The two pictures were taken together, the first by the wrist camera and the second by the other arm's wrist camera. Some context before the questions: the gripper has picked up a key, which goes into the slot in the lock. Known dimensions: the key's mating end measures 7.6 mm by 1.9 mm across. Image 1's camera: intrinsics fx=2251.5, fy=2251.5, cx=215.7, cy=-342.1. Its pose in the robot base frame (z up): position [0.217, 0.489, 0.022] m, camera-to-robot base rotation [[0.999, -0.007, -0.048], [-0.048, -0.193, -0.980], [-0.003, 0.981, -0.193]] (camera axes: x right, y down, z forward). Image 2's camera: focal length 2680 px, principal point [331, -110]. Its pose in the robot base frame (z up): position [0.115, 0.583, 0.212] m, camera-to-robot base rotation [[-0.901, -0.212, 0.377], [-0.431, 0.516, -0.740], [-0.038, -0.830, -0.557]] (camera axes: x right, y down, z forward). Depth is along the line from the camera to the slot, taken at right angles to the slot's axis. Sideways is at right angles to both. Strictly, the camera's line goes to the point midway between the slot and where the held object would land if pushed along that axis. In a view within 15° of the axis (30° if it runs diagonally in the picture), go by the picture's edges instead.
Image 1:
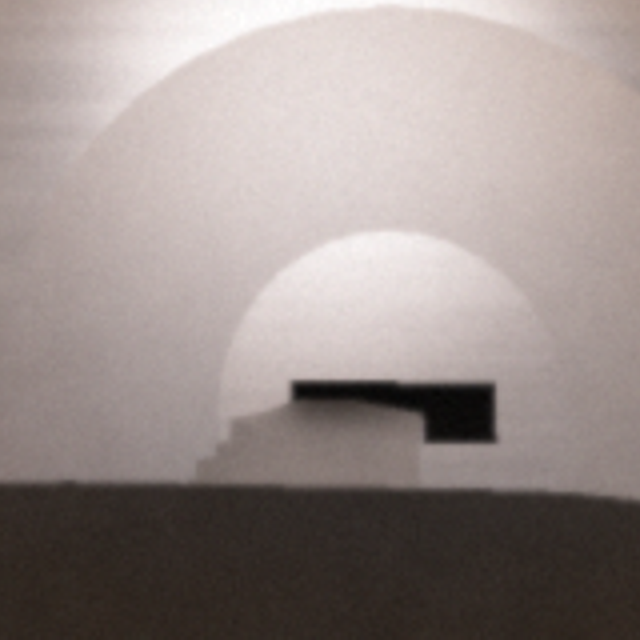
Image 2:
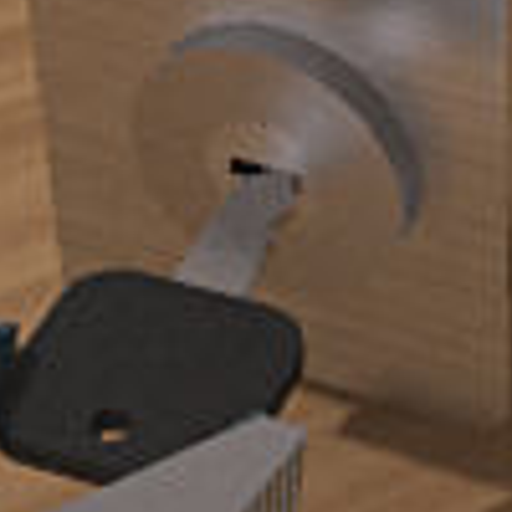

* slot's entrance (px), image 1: [392, 411]
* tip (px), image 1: [325, 425]
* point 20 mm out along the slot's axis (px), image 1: [411, 501]
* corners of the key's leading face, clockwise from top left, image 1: [296, 399], [355, 400], [355, 451], [296, 450]
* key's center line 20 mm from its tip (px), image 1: [291, 536]
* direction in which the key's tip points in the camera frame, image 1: [0.10, 0.17, 0.98]
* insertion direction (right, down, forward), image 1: [0.05, 0.19, 0.98]
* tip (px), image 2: [285, 178]
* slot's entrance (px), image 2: [264, 174]
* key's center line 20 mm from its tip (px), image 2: [203, 300]
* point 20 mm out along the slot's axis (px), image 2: [172, 296]
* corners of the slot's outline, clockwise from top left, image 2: [229, 155], [299, 175], [300, 192], [230, 173]
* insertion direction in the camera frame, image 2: [0.43, -0.52, 0.74]
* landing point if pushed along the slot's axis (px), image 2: [287, 176]
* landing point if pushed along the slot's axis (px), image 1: [325, 424]
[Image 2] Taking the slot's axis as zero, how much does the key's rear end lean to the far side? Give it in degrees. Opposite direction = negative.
-2.7
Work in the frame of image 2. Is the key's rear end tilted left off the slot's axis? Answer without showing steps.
no
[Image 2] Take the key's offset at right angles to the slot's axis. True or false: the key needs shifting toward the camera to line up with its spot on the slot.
False
